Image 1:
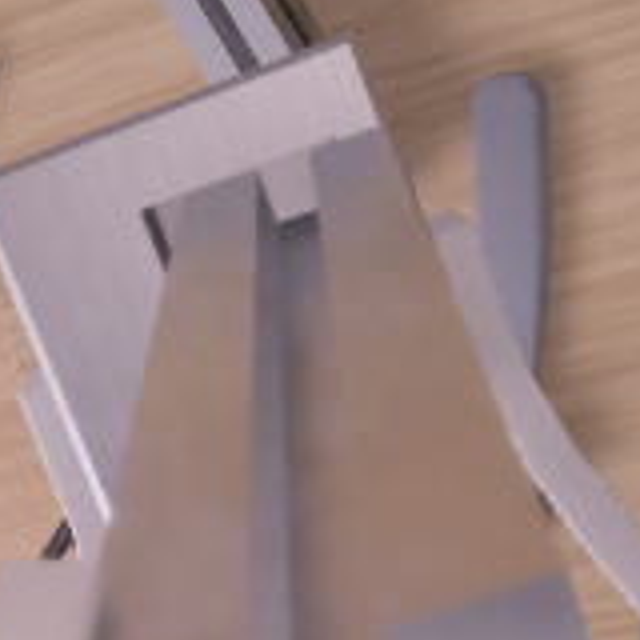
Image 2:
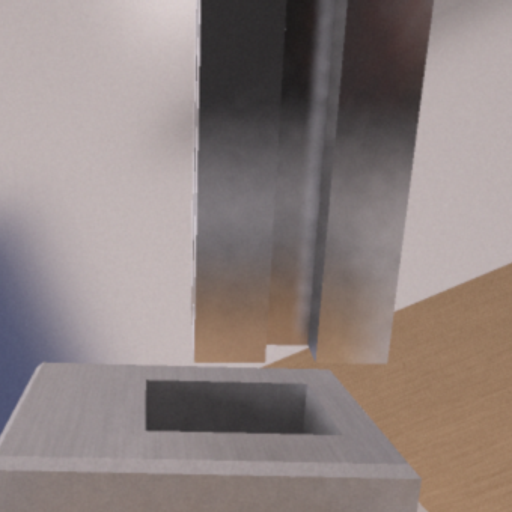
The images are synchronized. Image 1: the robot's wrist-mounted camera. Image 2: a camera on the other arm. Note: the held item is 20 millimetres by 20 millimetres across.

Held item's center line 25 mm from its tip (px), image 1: [324, 309]
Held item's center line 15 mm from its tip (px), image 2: [288, 197]

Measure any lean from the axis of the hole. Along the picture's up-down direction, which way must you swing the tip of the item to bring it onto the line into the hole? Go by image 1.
Downward

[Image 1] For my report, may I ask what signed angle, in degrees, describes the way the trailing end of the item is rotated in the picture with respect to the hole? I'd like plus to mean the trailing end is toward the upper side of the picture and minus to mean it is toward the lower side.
-6.8°
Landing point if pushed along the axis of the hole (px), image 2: [273, 405]
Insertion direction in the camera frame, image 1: [-0.05, -0.16, 0.99]
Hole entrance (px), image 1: [275, 270]
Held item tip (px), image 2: [279, 332]
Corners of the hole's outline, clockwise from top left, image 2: [145, 379], [307, 383], [343, 435], [145, 431]

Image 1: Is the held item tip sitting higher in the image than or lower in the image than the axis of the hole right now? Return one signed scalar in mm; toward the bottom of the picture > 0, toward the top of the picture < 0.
-2.0

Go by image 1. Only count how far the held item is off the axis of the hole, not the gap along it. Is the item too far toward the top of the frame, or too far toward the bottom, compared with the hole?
Too far toward the top

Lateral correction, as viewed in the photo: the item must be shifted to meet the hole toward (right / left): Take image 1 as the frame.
Left

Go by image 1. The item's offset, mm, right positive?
4.2 mm
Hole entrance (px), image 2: [234, 404]
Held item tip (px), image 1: [318, 256]
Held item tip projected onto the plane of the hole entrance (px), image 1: [317, 251]

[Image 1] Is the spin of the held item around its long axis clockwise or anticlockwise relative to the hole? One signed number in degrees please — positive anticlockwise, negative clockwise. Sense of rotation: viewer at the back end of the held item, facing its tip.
-1.6
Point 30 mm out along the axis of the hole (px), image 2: [251, 130]
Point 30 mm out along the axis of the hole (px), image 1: [272, 294]

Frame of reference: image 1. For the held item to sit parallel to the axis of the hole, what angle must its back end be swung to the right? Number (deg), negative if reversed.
-0.7
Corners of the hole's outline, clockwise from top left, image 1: [139, 210], [334, 135], [409, 330], [216, 404]
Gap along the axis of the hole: 8.6 mm
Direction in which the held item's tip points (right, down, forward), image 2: [0.00, 0.90, 0.45]
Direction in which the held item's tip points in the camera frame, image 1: [-0.06, -0.28, 0.96]
